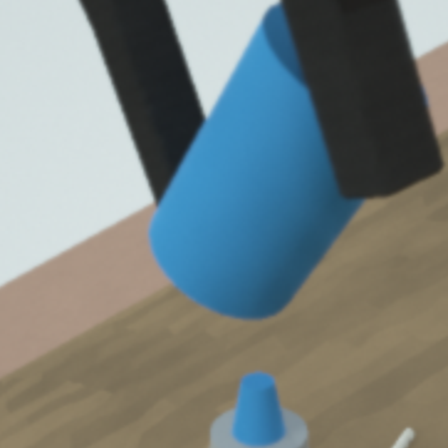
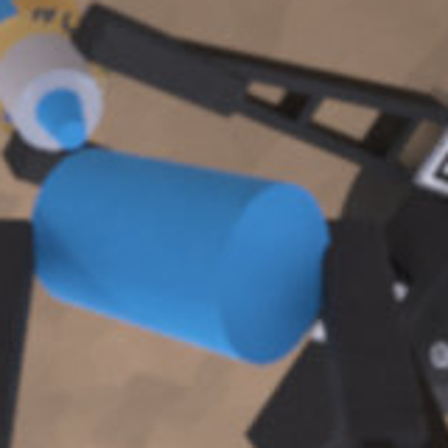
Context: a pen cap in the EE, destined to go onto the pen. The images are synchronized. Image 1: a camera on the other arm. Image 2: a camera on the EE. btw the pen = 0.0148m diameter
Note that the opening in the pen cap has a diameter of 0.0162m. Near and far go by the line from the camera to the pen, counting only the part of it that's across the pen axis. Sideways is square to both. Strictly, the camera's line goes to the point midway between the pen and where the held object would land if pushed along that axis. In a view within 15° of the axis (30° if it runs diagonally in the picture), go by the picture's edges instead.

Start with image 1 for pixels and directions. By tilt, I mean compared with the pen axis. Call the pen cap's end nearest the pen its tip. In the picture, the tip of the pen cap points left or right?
left

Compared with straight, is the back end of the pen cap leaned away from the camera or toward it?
Toward the camera

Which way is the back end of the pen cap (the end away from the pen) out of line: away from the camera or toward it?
Toward it

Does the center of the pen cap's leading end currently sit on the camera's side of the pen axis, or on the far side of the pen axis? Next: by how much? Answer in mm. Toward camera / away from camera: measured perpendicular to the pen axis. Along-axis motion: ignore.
far side, 0.6 mm

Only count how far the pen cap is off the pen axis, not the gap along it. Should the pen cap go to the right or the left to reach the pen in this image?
The right

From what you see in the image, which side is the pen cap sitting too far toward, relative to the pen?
The left
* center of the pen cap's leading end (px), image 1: [222, 258]
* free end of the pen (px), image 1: [257, 381]
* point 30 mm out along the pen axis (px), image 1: [253, 162]
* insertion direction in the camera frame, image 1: [0.02, 0.89, 0.46]
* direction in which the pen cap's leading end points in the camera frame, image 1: [-0.45, 0.62, 0.64]
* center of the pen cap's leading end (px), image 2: [86, 224]
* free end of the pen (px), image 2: [72, 135]
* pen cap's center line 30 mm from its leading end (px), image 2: [271, 272]
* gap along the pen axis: 17.6 mm
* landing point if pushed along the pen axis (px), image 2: [54, 157]
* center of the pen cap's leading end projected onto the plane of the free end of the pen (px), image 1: [227, 379]
